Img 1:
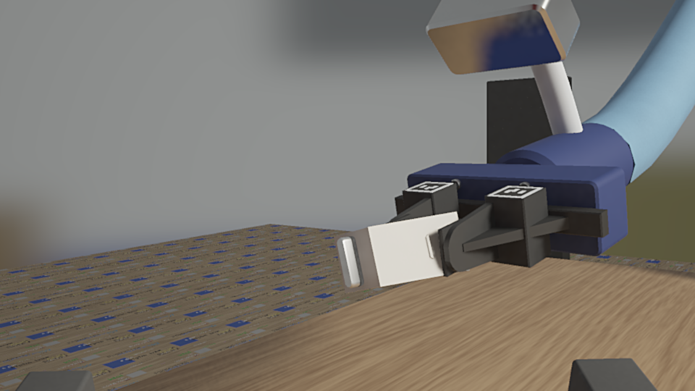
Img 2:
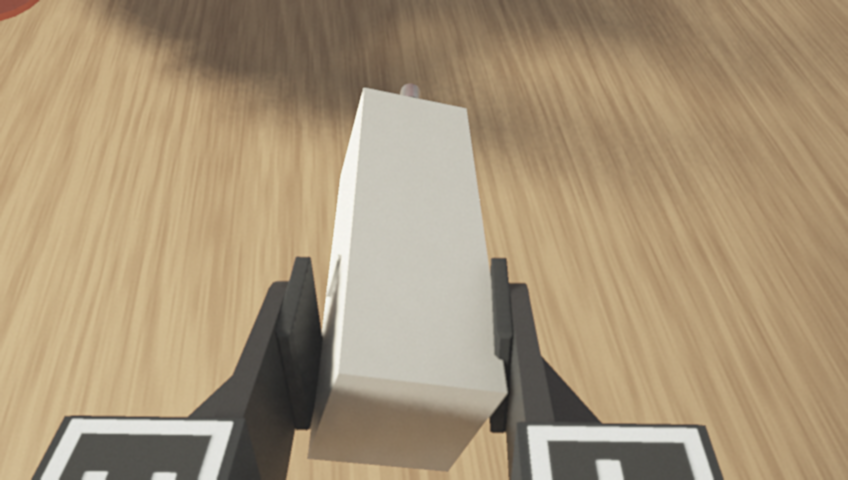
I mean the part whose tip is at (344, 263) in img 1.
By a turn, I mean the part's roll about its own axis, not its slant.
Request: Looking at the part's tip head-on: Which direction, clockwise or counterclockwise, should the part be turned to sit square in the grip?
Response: clockwise

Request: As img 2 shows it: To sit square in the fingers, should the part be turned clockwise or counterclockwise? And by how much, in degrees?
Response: counterclockwise, 16.7°

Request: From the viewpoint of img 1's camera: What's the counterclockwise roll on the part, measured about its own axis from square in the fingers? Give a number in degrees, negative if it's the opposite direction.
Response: +16.7
